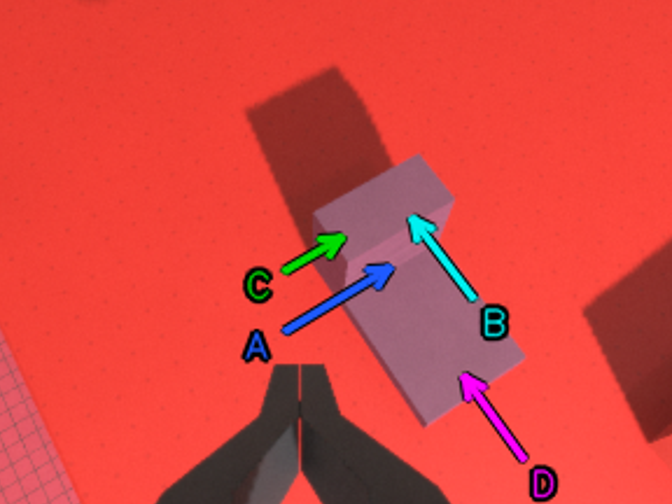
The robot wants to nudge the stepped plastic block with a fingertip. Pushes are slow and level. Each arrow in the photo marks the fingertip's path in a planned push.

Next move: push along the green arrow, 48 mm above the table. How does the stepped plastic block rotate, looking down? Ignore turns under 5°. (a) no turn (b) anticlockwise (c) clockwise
c
